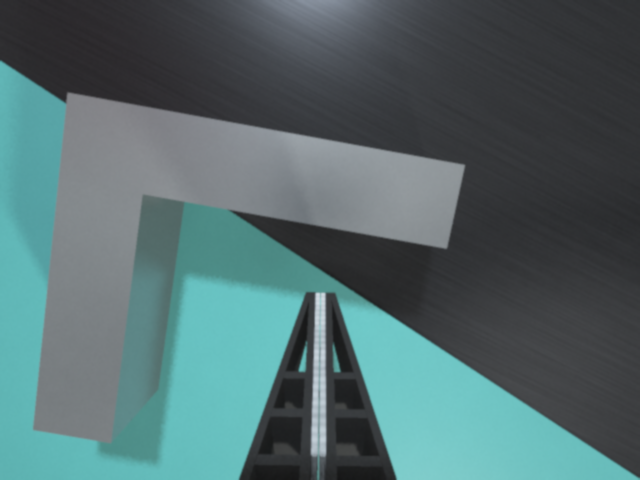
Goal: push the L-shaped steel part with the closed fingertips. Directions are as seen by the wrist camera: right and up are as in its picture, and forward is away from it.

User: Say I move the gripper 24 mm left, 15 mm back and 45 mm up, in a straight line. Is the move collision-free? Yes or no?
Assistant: No
